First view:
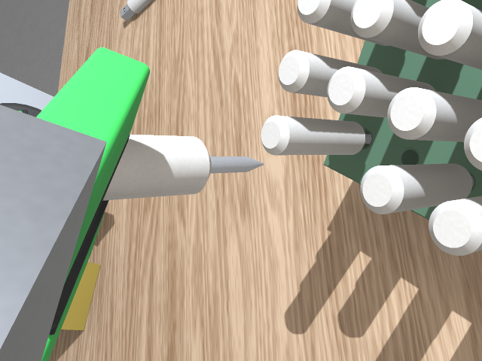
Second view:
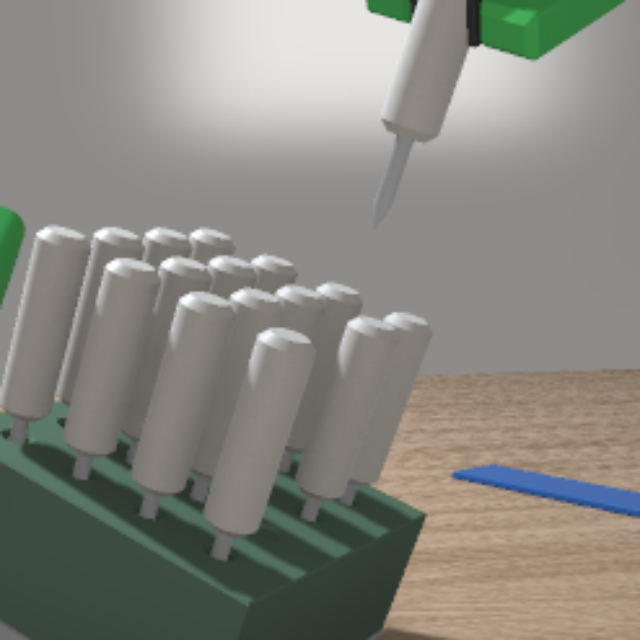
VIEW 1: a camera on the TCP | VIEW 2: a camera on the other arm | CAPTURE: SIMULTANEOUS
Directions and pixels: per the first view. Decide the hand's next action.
Shift the gripped object 0.1 cm further from the camera. Then guide it straight in.
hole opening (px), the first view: x=408, y=158
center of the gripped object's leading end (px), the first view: x=263, y=163
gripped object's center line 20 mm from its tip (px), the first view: x=196, y=165
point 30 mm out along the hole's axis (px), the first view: x=359, y=159
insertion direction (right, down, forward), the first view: [0.75, -0.04, 0.66]
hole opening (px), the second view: x=267, y=531
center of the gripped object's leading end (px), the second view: x=374, y=228
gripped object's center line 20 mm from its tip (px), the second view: x=407, y=132
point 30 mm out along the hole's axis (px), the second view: x=307, y=413
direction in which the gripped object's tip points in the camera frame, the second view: [-0.29, 0.88, 0.37]
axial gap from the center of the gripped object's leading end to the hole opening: 7.2 cm
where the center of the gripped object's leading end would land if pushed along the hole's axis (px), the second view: x=272, y=531
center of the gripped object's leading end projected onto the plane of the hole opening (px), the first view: x=411, y=161
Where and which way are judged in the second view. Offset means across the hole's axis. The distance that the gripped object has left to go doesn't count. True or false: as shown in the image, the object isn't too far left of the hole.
True
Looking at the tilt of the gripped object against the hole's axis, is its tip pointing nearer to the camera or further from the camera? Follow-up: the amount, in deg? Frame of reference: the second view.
0°
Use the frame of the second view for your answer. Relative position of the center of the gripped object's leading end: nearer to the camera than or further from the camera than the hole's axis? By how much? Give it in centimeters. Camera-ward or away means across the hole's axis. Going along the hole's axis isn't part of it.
0.1 cm further
